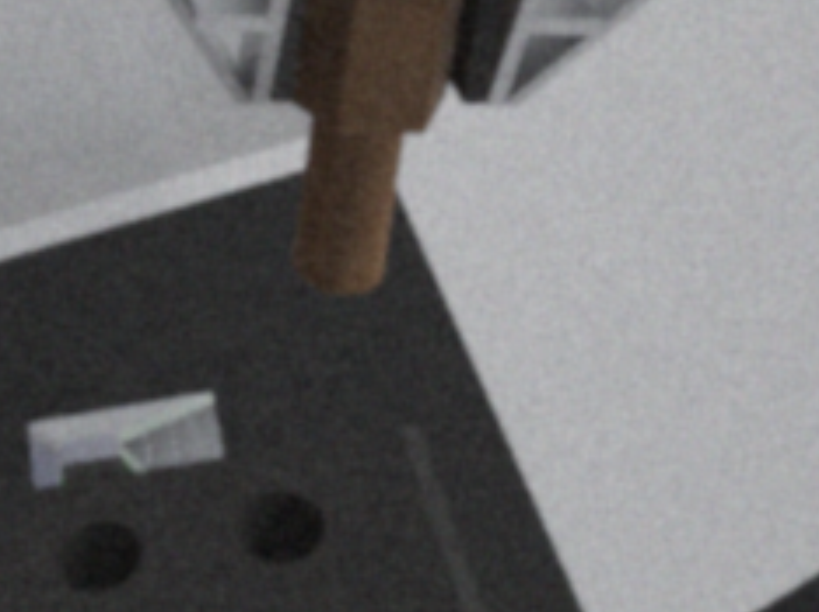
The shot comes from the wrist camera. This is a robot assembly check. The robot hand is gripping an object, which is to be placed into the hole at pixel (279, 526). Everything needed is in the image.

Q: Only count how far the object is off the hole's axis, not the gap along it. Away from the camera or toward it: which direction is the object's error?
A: Away from the camera.

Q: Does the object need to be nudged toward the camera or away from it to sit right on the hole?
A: Toward it

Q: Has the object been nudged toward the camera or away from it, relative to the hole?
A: Away from it

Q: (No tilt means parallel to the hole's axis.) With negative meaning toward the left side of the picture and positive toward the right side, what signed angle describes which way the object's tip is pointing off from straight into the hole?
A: -15°

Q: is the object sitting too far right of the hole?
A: yes

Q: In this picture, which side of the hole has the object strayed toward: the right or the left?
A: It has strayed toward the right.

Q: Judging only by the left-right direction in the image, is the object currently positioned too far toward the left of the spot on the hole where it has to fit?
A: No
